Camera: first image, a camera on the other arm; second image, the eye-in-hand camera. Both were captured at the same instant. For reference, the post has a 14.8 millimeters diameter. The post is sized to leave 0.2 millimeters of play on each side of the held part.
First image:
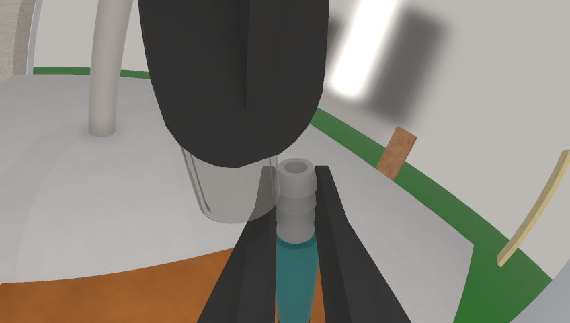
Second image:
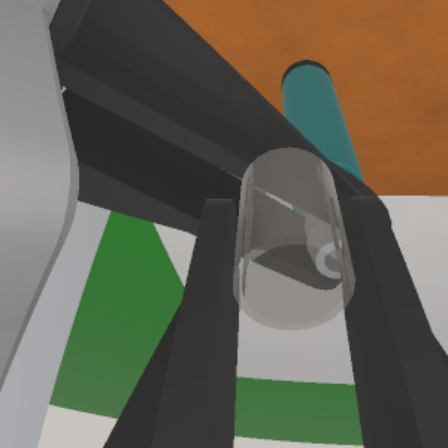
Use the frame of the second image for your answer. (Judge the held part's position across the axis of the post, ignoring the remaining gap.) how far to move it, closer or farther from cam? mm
farther, 25.6 mm
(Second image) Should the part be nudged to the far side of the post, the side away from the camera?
Yes
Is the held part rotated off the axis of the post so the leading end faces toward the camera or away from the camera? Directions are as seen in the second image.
Away
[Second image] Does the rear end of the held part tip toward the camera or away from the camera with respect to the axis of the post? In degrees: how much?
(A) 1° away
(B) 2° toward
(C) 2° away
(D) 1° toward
B
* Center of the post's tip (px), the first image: (295,166)
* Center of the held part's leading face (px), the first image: (238,194)
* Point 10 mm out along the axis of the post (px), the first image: (295,137)
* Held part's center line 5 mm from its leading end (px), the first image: (234,176)
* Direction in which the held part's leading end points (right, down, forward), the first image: [0.04, 0.85, 0.52]
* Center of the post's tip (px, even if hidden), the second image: (340,260)
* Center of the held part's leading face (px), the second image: (287,189)
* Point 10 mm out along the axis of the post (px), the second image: (345,288)
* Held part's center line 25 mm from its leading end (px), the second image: (292,268)
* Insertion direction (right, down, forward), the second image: [-0.02, -0.51, 0.86]
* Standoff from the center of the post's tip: 7.5 mm
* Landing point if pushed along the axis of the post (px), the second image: (286,170)
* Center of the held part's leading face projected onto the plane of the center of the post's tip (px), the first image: (243,219)
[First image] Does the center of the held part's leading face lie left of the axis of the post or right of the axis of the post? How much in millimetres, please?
Left, 15.1 mm
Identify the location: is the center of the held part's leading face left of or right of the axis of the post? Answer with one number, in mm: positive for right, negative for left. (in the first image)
-15.1
